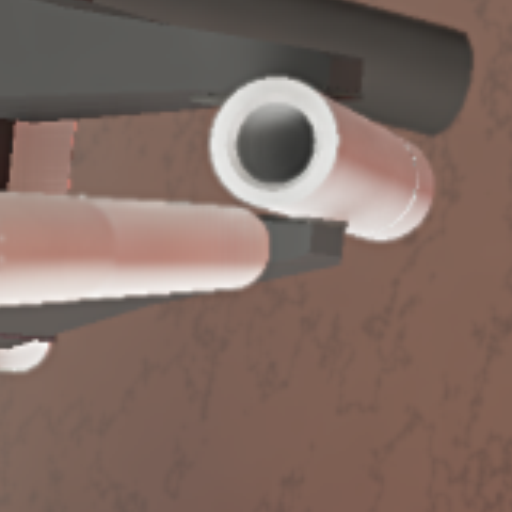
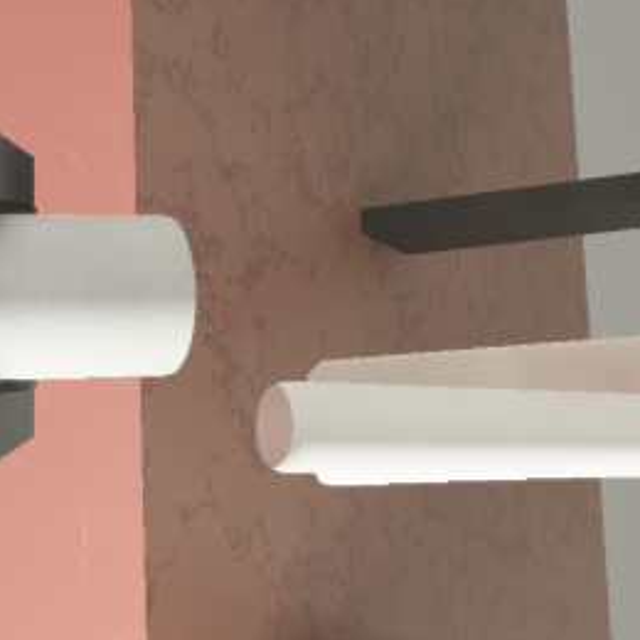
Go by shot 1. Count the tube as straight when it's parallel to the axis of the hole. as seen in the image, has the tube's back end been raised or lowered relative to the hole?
it's been lowered.
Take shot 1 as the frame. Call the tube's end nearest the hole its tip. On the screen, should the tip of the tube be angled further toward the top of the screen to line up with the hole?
No
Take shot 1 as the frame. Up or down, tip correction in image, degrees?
Down 3°
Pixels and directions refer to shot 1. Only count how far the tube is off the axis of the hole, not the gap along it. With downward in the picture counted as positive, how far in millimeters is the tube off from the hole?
+11.4 mm
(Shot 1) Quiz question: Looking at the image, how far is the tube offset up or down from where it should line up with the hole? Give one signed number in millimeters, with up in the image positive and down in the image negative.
-11.4 mm
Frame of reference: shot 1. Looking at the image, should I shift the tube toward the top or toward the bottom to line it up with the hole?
Shift it toward the top of the image.
